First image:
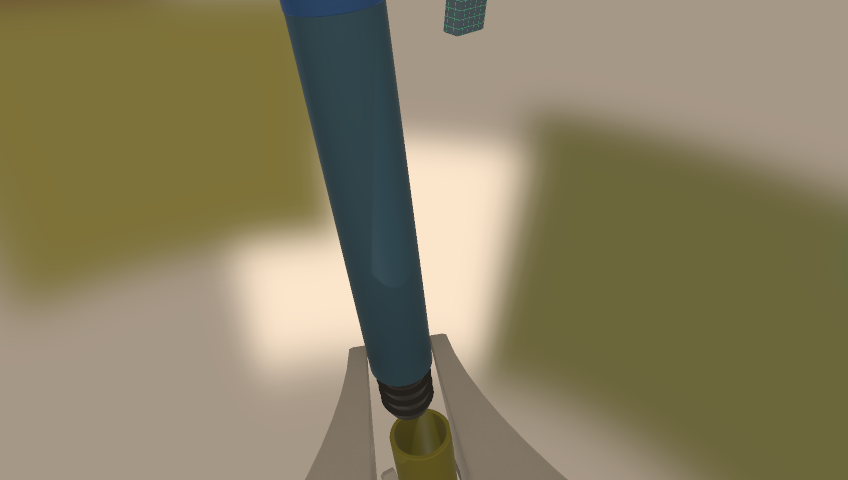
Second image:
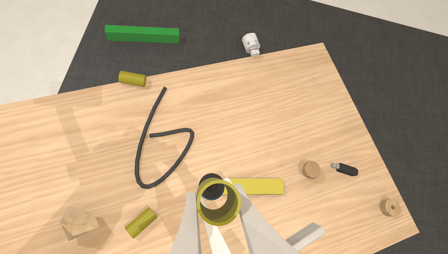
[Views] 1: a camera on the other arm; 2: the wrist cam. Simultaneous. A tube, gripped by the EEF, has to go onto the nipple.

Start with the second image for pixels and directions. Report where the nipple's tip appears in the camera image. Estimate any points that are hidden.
(211, 185)
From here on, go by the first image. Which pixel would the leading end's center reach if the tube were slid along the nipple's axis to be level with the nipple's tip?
(417, 415)
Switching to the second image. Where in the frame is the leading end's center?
(213, 194)
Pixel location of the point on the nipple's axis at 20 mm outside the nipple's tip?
(212, 184)
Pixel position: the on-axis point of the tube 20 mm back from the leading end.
(215, 197)
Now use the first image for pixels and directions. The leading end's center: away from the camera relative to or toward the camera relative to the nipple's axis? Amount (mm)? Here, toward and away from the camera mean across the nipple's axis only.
5.4 mm toward
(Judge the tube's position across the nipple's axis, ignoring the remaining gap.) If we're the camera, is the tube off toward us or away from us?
toward us
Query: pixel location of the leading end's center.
(420, 432)
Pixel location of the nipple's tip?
(409, 402)
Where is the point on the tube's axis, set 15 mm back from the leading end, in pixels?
(425, 461)
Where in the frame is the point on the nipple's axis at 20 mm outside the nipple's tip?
(415, 436)
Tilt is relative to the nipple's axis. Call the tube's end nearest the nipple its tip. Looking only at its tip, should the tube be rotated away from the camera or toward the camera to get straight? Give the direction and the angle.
Toward the camera, 6°
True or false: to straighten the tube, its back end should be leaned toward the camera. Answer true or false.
false
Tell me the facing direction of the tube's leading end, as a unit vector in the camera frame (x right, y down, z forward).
[-0.11, -0.85, -0.51]
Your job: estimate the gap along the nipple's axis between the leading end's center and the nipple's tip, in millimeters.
9.7
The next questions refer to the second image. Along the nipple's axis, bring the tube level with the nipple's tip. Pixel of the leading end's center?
(213, 194)
